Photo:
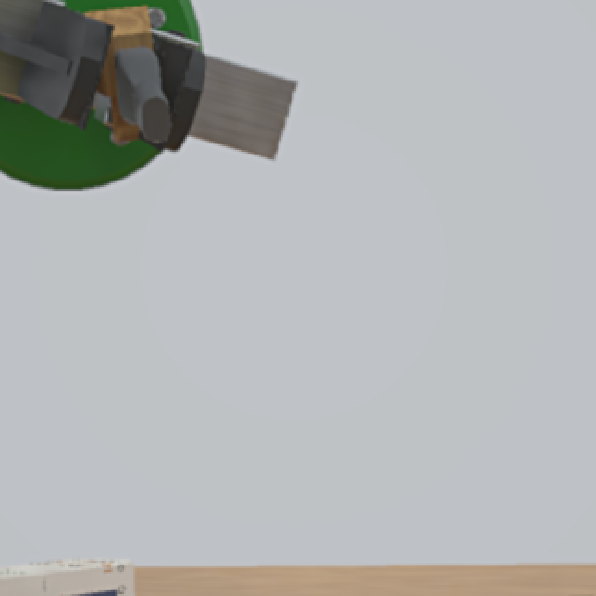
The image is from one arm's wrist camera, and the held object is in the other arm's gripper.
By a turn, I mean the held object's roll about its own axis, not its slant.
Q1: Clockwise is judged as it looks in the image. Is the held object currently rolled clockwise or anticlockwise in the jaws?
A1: Anticlockwise
